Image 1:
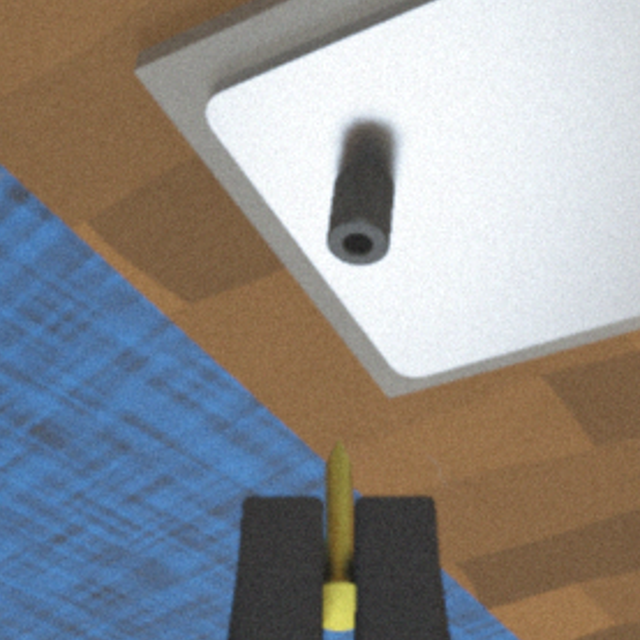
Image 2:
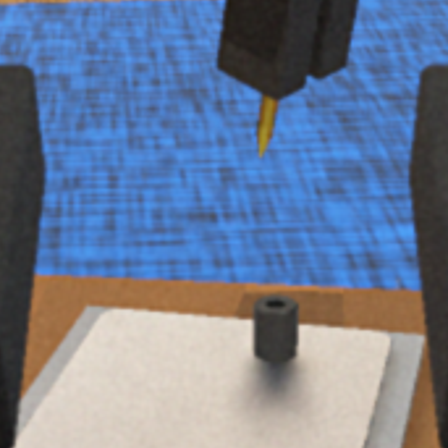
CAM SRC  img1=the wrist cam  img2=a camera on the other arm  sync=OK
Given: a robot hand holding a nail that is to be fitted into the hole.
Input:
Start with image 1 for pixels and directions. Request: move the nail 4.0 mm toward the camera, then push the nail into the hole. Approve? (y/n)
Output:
No. Swing the nail's rear end 4° left and 15° away from the camera, pivoting on its leading end. Then make that move, and guide it straight in.
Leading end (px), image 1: [338, 441]
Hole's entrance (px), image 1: [357, 244]
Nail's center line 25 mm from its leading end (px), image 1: [338, 577]
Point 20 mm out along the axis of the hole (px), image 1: [345, 355]
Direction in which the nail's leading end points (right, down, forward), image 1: [0.00, -0.71, 0.71]
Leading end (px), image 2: [260, 156]
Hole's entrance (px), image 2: [275, 303]
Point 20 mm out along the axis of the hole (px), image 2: [276, 212]
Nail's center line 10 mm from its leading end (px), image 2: [267, 113]
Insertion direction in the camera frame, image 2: [0.01, 0.94, 0.34]
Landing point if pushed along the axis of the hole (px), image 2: [260, 298]
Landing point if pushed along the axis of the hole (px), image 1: [358, 265]
